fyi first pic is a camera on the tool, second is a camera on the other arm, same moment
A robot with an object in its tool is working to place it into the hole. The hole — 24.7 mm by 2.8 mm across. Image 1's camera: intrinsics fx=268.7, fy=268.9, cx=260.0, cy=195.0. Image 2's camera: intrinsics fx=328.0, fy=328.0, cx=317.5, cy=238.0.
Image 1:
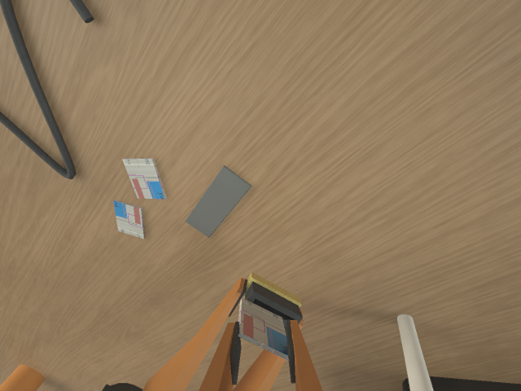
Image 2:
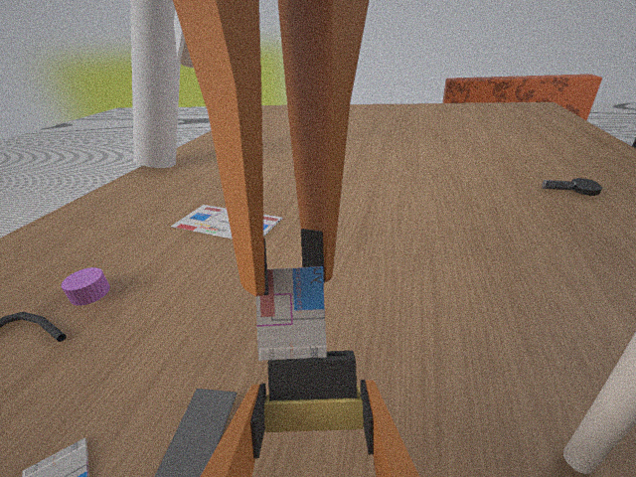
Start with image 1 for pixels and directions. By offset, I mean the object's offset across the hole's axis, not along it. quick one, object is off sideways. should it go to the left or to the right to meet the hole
to the right
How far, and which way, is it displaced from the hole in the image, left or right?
6.7 mm left
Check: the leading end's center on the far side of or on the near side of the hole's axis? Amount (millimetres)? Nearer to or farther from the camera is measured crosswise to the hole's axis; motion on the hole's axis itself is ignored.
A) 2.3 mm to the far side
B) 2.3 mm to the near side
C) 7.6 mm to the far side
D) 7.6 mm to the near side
B
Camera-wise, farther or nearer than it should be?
Nearer
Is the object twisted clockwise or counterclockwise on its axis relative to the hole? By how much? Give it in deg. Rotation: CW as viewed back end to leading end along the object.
Counterclockwise, 1.7°
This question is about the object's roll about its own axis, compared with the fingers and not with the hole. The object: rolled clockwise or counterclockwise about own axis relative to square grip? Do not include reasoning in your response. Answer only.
Clockwise
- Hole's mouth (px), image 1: [274, 311]
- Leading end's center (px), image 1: [261, 309]
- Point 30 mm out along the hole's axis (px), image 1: [280, 346]
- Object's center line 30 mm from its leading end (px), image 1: [264, 343]
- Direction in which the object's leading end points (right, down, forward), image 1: [-0.04, -0.06, 1.00]
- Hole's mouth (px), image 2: [311, 355]
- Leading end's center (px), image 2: [292, 358]
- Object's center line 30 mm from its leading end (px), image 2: [289, 273]
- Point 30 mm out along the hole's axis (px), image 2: [308, 272]
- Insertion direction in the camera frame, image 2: [0.04, 1.00, 0.01]
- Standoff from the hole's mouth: 0.2 mm
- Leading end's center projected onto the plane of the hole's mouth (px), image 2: [292, 358]
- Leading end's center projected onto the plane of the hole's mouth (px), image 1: [261, 309]
